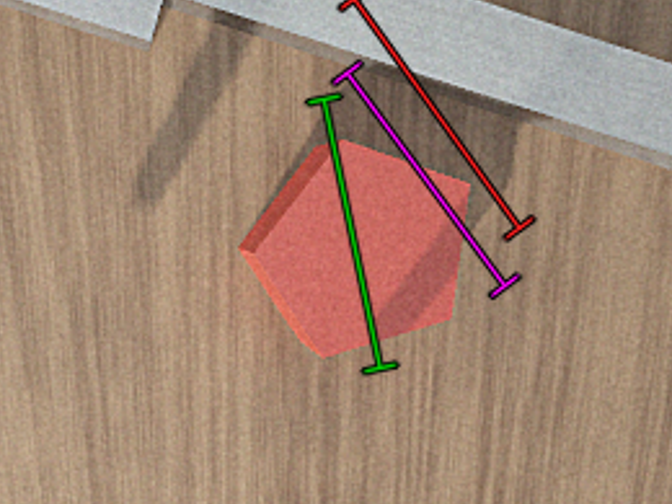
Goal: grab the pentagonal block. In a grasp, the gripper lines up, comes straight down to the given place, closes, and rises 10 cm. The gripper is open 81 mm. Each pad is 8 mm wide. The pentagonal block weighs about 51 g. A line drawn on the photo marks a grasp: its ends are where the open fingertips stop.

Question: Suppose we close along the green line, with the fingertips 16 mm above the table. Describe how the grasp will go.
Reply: It's held firmly, and lifts cleanly.
